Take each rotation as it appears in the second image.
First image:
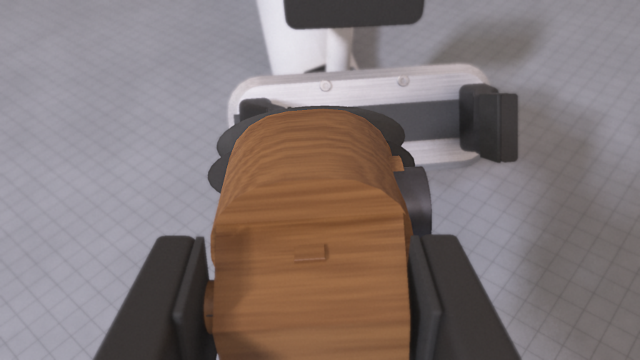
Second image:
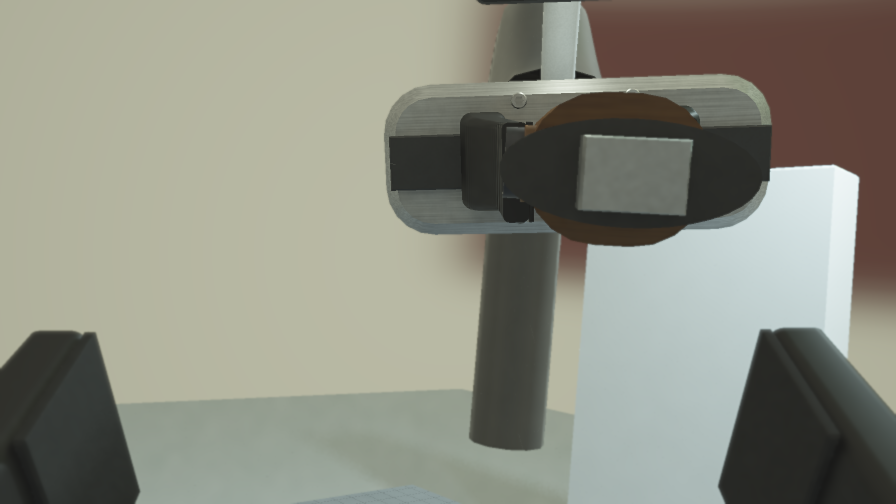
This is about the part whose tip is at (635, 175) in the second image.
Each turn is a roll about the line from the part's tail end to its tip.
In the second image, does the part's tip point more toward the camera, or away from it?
Toward
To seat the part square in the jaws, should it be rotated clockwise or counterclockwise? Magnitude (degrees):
Counterclockwise, 4.3 degrees
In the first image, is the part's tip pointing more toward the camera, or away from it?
Away
